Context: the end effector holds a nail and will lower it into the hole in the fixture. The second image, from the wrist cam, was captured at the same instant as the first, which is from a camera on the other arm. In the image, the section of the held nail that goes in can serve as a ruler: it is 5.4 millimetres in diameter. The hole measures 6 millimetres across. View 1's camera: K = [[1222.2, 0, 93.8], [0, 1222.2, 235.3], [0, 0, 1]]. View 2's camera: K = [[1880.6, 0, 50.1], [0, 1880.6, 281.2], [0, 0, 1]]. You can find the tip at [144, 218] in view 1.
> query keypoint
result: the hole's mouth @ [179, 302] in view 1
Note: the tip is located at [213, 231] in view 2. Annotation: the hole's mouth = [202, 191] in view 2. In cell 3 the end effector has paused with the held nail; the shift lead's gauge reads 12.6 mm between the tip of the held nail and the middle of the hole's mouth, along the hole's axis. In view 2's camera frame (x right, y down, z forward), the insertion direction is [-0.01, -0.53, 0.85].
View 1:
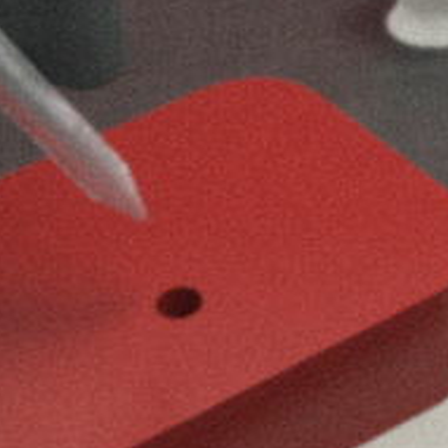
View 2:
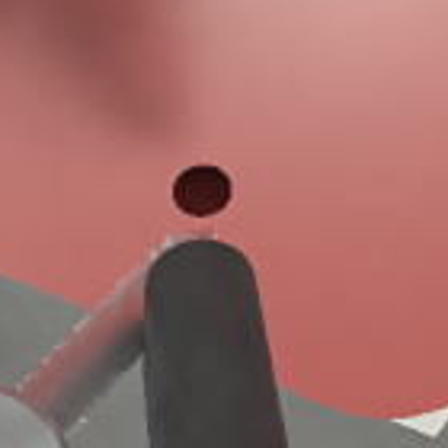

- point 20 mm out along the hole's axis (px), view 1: [153, 173]
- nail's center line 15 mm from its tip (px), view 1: [75, 147]
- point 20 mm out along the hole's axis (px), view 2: [219, 299]
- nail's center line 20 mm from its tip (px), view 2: [138, 309]
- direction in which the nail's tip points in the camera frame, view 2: [0.38, -0.35, 0.86]
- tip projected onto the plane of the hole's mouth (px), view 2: [202, 166]
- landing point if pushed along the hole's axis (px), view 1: [160, 296]
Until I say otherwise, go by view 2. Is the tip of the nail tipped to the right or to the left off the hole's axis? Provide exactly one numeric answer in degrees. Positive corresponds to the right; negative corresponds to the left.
21
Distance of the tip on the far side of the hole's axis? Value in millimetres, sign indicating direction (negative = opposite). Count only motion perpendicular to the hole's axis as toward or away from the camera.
-2.7
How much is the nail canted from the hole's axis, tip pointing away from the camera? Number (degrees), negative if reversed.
14
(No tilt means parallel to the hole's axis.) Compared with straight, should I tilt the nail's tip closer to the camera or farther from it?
Closer to the camera.
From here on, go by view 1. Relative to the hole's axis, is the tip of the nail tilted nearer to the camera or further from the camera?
further
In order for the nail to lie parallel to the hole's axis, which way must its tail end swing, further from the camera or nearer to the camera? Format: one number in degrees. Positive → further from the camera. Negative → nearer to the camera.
11
